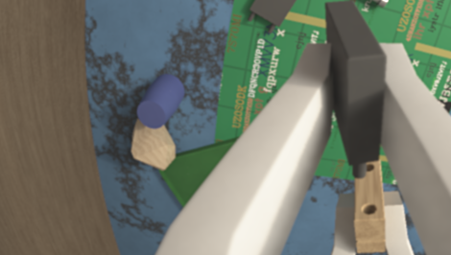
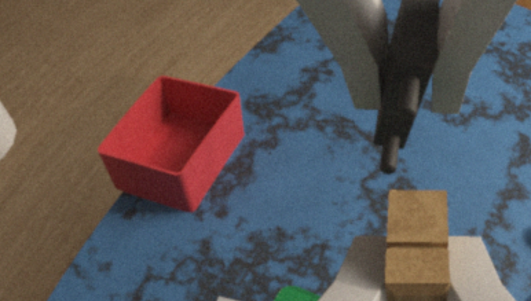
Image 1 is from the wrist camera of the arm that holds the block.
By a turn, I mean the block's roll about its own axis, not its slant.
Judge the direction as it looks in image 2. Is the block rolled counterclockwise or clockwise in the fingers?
Clockwise
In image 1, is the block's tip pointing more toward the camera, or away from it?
Away
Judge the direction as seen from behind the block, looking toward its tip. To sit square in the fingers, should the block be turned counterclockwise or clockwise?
Clockwise
